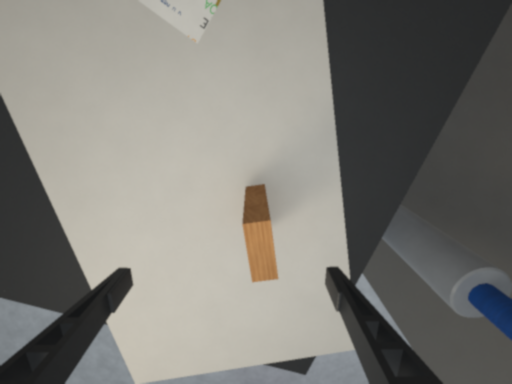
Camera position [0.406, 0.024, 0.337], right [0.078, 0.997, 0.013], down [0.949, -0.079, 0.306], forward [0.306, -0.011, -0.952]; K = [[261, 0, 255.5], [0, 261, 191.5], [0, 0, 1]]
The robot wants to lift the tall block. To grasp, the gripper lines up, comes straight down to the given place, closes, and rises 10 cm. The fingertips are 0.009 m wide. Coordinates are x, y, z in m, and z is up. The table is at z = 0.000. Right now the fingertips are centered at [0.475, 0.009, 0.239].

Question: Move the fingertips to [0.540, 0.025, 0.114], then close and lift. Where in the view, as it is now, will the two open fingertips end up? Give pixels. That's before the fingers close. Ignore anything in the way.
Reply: [220, 252] and [307, 251]

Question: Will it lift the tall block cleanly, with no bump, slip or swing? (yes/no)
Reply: yes

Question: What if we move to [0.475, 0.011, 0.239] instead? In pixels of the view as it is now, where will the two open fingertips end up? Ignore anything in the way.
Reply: [138, 275] and [331, 274]

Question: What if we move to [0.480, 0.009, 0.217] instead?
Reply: [153, 257] and [314, 256]

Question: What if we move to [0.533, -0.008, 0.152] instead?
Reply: [174, 272] and [276, 272]

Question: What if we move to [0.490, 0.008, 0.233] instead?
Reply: [144, 293] and [320, 292]

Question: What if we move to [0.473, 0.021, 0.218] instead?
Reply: [174, 244] and [338, 243]

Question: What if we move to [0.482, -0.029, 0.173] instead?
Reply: [121, 230] and [244, 229]

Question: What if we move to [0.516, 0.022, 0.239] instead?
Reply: [179, 346] and [352, 344]
